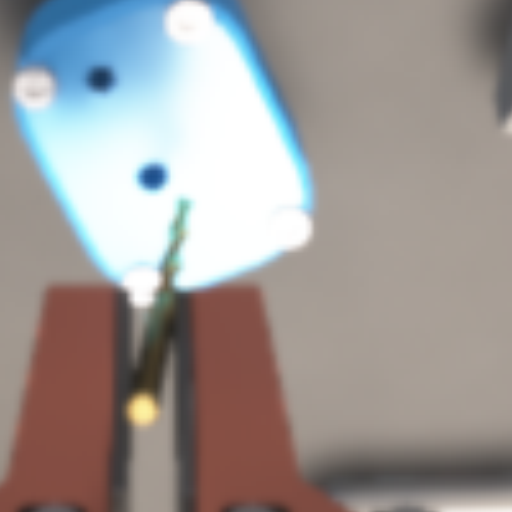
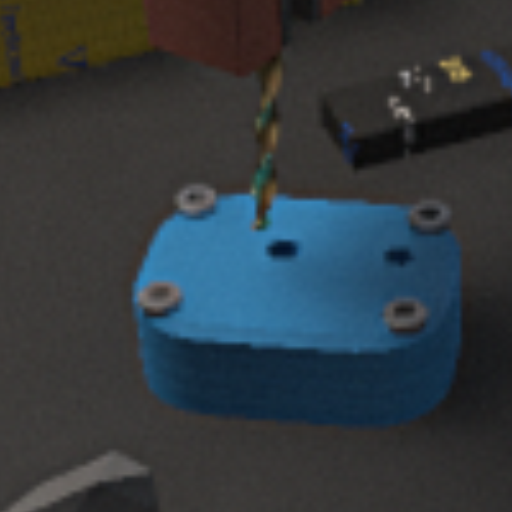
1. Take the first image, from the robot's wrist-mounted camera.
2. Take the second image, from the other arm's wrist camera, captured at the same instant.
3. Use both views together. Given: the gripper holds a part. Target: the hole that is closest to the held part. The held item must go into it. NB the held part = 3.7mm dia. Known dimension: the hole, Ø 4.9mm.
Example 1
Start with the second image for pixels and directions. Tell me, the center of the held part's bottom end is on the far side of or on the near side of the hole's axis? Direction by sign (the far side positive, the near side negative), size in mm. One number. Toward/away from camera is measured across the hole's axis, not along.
-3.6
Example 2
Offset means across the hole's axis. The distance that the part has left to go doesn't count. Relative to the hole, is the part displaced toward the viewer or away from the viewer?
Toward the viewer
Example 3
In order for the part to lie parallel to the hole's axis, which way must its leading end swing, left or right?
right
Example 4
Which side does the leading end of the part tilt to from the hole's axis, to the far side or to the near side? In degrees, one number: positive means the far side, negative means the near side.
-4.0
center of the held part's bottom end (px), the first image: [186, 201]
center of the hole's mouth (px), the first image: [152, 177]
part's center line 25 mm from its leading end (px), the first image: [168, 287]
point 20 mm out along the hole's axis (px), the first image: [154, 247]
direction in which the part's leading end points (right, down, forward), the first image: [0.11, -0.47, 0.88]
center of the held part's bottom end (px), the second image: [261, 226]
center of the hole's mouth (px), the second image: [284, 248]
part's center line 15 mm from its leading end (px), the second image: [266, 136]
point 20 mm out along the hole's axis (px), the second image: [275, 136]
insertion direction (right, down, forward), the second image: [-0.01, 0.79, 0.61]
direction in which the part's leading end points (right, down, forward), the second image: [-0.11, 0.83, 0.54]
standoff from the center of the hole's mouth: 7.0 mm
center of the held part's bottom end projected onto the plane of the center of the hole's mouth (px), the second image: [264, 265]
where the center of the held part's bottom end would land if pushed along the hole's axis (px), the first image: [185, 178]
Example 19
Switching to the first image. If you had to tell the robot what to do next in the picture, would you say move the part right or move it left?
I'd say move it left.
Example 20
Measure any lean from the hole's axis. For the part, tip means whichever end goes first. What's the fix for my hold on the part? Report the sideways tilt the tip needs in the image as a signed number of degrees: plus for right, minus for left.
-7.1°
